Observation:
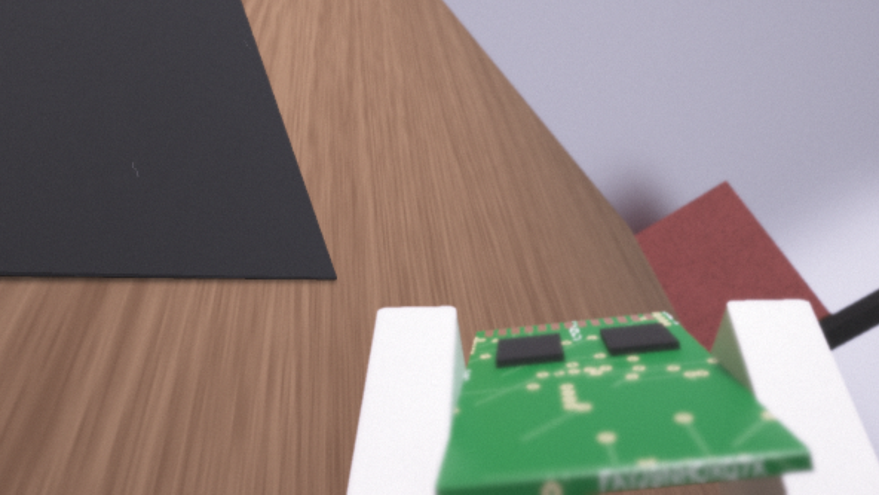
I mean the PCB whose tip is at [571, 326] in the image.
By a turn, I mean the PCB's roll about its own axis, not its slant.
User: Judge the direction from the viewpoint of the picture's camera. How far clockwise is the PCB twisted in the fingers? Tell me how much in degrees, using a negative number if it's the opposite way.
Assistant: -5
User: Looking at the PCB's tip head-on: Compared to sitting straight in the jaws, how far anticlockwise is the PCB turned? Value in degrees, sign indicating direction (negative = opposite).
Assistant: -5
